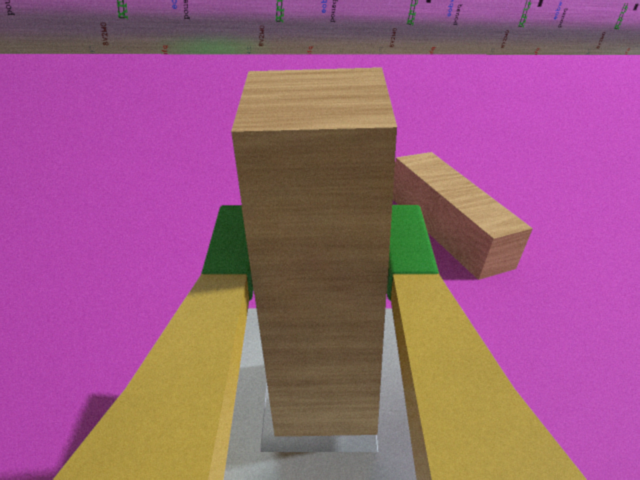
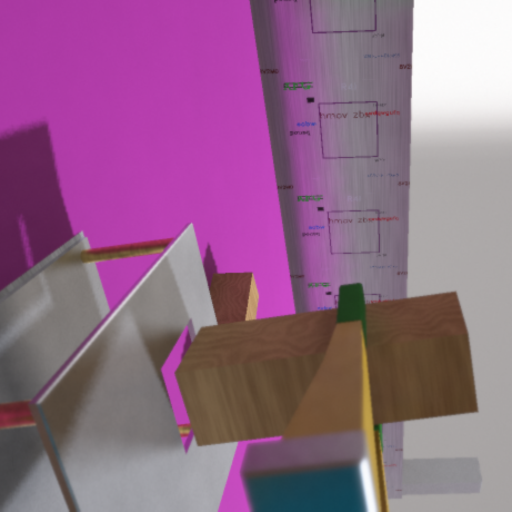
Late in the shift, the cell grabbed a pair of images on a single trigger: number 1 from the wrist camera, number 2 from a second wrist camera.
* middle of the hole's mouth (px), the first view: (319, 402)
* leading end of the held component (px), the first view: (325, 392)
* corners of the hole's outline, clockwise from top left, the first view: (268, 360), (369, 360), (378, 451), (259, 451)
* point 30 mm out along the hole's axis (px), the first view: (319, 325)
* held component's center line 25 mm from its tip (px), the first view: (323, 330)
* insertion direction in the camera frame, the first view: [0.00, 0.81, 0.59]
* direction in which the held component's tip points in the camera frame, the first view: [0.03, 0.79, 0.61]
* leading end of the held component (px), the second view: (199, 384)
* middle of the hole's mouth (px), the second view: (188, 382)
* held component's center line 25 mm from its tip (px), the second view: (275, 374)
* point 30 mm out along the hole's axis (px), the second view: (281, 371)
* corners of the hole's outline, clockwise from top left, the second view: (191, 317), (211, 393), (186, 454), (161, 369)
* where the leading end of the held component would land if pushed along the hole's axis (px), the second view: (191, 385)
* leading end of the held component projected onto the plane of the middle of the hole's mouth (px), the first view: (325, 399)

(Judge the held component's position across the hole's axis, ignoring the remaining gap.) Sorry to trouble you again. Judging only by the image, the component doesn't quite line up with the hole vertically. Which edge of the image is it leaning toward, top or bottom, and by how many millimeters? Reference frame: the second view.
Bottom, 1 mm

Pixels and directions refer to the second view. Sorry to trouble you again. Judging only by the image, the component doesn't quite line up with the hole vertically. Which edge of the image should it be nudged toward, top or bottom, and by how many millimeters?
Top, 1 mm

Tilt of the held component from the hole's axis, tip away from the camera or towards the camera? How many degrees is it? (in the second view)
2.3° away

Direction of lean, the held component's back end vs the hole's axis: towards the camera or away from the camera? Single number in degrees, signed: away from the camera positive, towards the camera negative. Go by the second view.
-2.3

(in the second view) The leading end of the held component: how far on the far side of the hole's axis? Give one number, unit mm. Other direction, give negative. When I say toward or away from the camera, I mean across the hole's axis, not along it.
+2

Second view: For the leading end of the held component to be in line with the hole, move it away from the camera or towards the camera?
towards
